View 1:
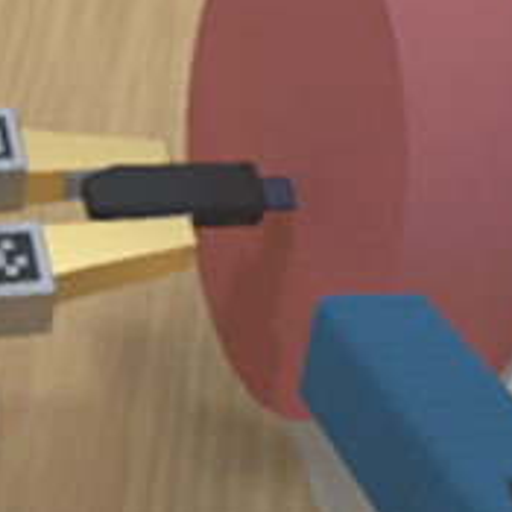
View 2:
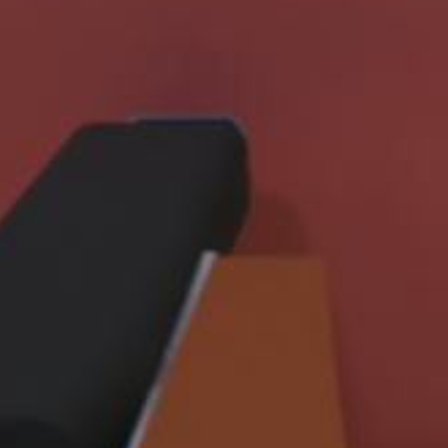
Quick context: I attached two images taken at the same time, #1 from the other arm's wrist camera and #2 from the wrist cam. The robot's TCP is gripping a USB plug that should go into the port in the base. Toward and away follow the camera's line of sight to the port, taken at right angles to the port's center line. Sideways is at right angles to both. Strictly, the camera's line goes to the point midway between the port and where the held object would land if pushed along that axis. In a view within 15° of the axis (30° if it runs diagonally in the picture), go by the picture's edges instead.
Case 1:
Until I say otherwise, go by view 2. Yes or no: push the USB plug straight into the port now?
Yes. It's lined up and straight, so guide it straight in.
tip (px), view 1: [289, 193]
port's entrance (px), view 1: [290, 193]
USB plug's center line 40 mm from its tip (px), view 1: [93, 197]
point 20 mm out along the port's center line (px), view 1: [192, 196]
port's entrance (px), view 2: [183, 136]
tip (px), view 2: [183, 136]
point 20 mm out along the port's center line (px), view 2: [109, 261]
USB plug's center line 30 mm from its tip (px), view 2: [56, 343]
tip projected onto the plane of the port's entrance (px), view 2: [183, 135]
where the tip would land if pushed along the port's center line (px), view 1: [290, 193]

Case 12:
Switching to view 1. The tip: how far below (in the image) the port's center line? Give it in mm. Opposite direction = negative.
0
